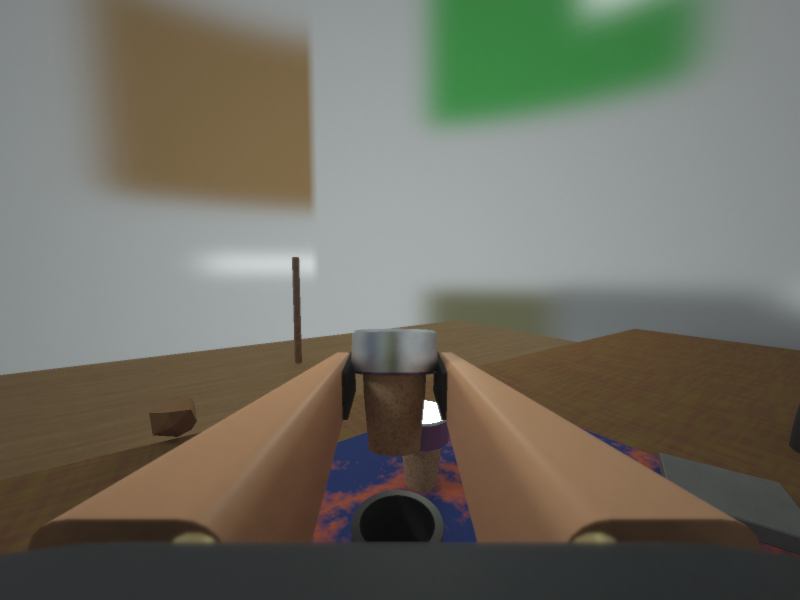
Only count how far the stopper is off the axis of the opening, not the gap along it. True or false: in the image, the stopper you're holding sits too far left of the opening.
True
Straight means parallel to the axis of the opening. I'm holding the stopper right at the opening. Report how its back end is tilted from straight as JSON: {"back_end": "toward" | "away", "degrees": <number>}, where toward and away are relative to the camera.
{"back_end": "away", "degrees": 14.3}
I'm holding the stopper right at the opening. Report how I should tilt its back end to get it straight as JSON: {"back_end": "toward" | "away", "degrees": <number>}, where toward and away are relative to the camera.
{"back_end": "toward", "degrees": 14.3}
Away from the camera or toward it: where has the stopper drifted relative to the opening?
Away from it
